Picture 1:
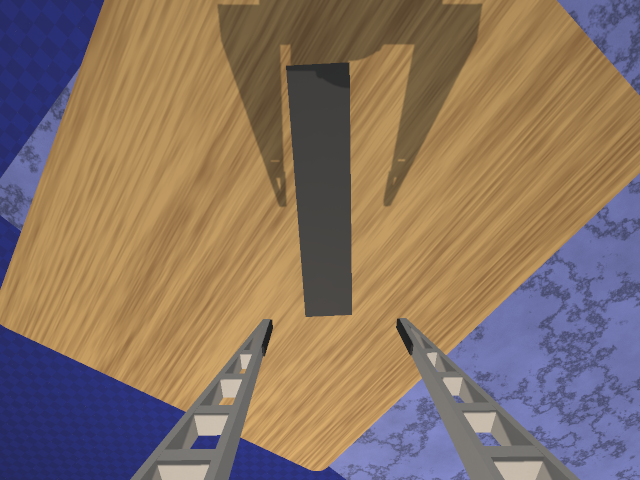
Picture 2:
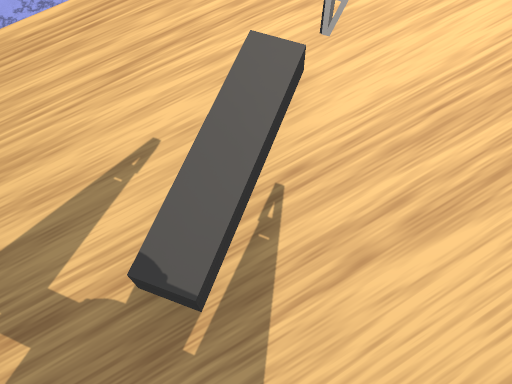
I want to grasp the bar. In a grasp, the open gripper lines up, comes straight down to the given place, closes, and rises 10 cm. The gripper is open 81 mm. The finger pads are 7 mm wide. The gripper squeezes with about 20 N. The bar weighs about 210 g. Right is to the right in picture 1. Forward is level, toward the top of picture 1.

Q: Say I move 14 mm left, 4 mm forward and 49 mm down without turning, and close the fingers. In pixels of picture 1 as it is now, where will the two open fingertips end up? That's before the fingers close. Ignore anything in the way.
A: [267, 283] and [362, 282]

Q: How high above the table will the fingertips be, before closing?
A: 32 mm

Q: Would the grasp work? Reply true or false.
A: false

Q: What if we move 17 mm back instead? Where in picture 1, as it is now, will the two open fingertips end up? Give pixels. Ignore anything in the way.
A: [274, 345] and [394, 344]

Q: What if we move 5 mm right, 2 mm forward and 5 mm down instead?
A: [280, 316] and [400, 315]

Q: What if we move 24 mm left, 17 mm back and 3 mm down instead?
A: [240, 342] and [358, 341]
